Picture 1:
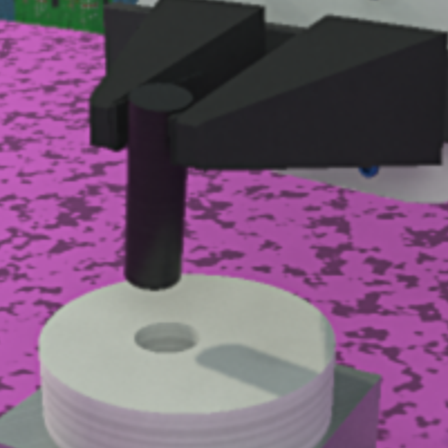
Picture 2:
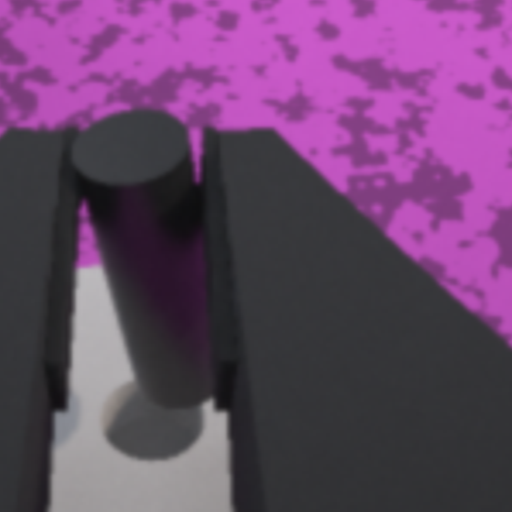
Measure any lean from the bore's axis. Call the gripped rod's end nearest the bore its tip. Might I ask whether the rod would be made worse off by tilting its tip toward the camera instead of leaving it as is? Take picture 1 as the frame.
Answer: No
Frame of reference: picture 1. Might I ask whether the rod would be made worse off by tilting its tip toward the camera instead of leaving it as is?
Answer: No
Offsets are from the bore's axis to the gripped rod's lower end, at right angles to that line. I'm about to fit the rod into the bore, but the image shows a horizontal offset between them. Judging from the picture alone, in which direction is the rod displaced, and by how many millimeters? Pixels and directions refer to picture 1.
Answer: Left, 2.8 mm.
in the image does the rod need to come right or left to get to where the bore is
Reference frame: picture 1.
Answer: right
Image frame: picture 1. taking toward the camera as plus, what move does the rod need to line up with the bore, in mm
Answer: +2.3 mm
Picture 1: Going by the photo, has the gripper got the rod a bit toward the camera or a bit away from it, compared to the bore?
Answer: A bit away from the camera, 2.3 mm.
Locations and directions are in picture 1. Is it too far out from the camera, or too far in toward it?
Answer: Too far out from the camera, 2.3 mm.
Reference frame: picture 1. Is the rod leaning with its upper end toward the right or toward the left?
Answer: Its upper end is leaning toward the right.
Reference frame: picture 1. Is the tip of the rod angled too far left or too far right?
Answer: Too far left
